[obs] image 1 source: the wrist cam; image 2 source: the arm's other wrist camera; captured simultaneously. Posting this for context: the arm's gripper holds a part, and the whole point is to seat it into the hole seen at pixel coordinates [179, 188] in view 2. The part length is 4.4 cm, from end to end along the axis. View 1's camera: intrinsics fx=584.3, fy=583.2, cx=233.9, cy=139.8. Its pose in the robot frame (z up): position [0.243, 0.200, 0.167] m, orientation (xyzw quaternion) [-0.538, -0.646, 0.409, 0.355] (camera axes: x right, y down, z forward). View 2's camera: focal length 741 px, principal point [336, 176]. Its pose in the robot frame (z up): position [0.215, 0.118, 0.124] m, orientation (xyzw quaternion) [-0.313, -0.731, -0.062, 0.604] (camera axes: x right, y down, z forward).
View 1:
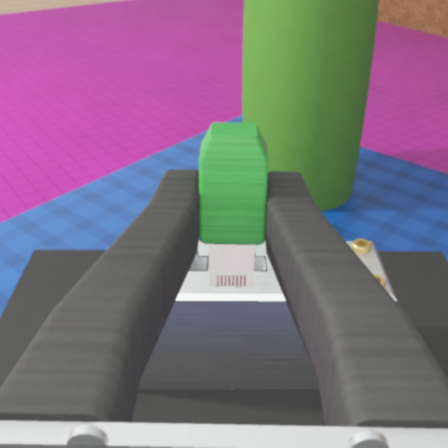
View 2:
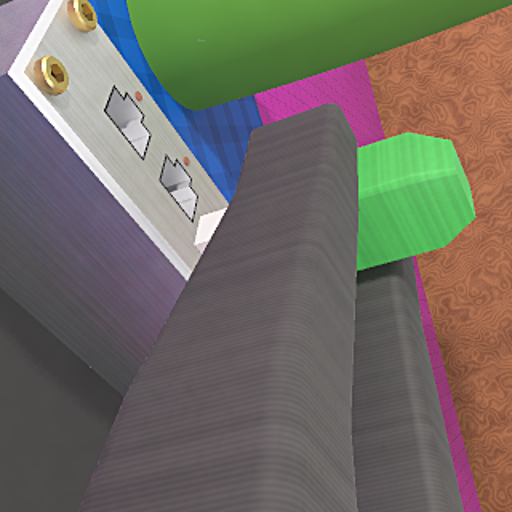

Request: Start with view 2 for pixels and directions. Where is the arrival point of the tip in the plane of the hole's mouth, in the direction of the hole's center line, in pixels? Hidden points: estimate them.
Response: [138, 275]

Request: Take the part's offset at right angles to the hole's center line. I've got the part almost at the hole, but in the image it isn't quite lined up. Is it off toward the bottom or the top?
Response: bottom

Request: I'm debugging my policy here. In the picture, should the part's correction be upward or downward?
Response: Upward

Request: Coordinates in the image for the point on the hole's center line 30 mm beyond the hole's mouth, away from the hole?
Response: [311, 145]

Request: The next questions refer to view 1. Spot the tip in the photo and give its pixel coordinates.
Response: [231, 279]

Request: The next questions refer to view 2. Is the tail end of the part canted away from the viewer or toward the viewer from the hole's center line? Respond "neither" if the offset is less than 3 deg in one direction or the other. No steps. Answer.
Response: neither

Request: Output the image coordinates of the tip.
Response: [213, 253]

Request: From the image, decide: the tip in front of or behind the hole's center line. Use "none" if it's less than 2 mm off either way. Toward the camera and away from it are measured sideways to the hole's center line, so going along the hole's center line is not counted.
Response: In front

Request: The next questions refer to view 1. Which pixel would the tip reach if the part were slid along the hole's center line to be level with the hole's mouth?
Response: [230, 322]

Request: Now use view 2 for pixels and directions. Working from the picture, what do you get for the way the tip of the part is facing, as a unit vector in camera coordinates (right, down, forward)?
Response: [-0.92, 0.29, 0.26]

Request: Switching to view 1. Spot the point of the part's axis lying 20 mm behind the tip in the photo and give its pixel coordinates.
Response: [232, 215]

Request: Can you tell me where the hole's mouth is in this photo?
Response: [246, 263]

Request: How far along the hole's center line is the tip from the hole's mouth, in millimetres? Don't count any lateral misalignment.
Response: 14.9 mm

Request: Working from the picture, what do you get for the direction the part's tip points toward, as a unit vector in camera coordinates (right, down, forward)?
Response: [-0.02, 0.91, 0.41]

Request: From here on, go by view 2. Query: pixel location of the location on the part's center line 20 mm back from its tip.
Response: [321, 221]

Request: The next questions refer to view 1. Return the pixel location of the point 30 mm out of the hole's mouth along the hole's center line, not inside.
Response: [248, 181]

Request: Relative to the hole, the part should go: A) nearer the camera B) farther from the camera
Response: B

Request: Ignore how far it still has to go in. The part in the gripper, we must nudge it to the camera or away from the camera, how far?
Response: Away from the camera, 27.5 mm.

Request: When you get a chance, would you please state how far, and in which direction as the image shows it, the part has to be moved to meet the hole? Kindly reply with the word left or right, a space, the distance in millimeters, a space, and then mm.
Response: right 4.2 mm

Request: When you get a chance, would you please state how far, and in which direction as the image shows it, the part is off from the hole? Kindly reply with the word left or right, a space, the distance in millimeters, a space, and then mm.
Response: left 4.2 mm
